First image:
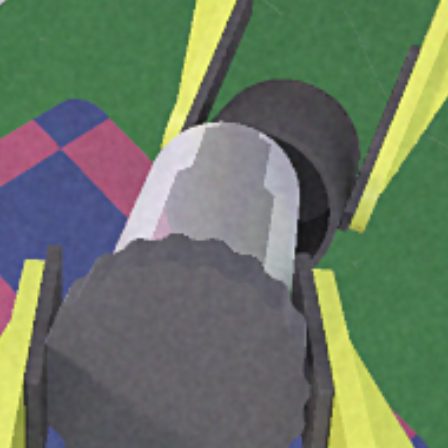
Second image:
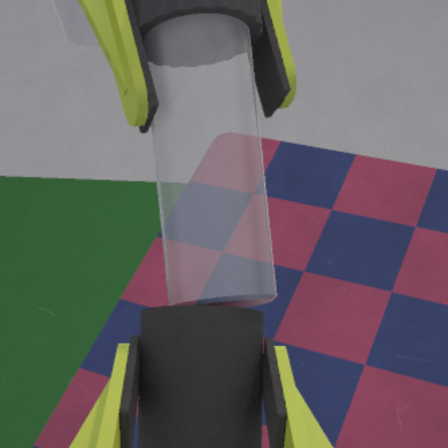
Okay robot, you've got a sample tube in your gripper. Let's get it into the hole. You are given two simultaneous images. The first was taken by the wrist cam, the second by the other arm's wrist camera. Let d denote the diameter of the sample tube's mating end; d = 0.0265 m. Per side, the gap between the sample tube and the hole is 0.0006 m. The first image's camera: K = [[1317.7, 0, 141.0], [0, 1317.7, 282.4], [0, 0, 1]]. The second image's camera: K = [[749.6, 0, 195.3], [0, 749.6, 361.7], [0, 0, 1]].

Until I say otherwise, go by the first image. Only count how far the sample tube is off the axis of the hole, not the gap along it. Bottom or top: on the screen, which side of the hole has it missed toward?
top
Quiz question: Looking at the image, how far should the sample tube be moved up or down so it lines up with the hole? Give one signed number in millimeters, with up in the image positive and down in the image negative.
-2.8 mm
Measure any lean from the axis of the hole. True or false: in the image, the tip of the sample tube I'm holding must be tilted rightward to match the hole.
True
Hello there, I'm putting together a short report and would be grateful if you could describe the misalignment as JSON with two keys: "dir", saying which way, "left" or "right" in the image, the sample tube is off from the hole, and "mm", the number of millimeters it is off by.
{"dir": "left", "mm": 4.6}
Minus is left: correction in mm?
4.6 mm
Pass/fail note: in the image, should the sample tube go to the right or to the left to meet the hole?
To the right
